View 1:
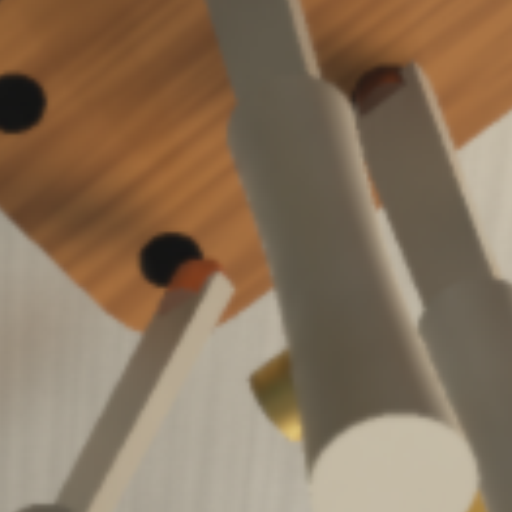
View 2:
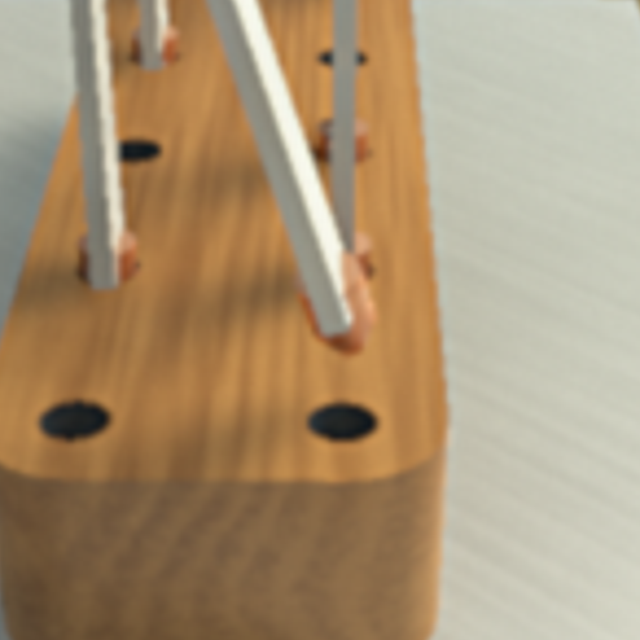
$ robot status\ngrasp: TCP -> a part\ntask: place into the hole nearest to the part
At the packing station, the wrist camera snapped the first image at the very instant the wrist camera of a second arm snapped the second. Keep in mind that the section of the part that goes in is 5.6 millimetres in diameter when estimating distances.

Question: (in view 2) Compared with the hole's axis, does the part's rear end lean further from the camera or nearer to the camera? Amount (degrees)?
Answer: Nearer, 15°

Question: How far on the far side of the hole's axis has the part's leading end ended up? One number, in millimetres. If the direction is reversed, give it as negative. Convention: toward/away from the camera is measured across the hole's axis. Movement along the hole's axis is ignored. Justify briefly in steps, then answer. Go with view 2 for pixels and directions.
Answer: View 2: tip at (351, 346), hole at (342, 422)
View 1: tip at (211, 269), hole at (170, 260)
Let g be the gap along the axis, d the offset away from view 2's camera, and s the offset to the right in view 2
s ≈ 0.7 mm
In view 2 it looks 6.6 mm out along the axis: 0.82 g + 0.57 d = 6.6
In view 1 it looks 3.7 mm across the axis (right is positive): 0.85 d + 0.52 s = 3.7
Solving: g = 5.3 mm, d = 3.9 mm
Answer: +3.9

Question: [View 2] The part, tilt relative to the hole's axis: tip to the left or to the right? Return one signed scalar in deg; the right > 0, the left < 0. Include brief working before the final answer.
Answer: Tip at (351, 346)
30 mm back along its center line: (257, 76)
If it were straight, that would be at (356, 14)
The difference has a component of 96.1 px to the left
At about 13.31 px/mm, that's 96.1 / 13.31 = 7.2 mm
Its rear end leans asin(7.2 / 30) = 14° that way, so its tip points to the right
Answer: +14

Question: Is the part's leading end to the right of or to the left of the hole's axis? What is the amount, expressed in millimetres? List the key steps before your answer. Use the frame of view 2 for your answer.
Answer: Tip at (351, 346), hole at (342, 422)
Gap along the axis ≈ 5.3 mm
Pushed straight in, it lands at (351, 397)
Its miss has a component of 8.0 px to the right
Scale that way ≈ 11.39 px/mm
Offset = 8.0 / 11.39 = 0.7 mm
Answer: Right, 0.7 mm
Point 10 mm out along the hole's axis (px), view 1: (179, 314)
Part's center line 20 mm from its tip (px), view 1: (154, 375)
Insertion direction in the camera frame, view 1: [0.01, -0.49, 0.87]
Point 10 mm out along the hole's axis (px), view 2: (343, 323)
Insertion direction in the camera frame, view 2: [-0.01, 0.81, 0.59]
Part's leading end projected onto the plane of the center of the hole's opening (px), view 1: (205, 242)
